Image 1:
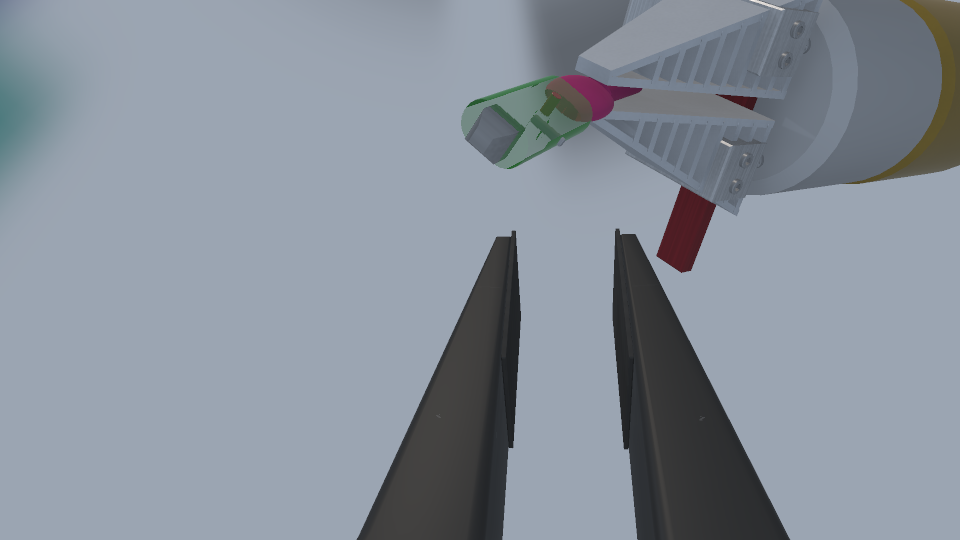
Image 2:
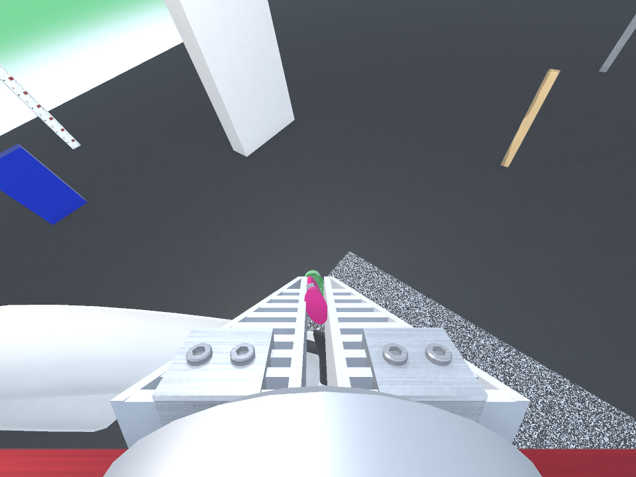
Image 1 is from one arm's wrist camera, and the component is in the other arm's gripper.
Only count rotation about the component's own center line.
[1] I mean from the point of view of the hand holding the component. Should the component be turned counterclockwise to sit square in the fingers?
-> no
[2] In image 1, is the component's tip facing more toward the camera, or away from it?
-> toward
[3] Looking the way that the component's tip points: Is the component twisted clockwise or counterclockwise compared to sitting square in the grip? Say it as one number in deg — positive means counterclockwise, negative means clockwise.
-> 21
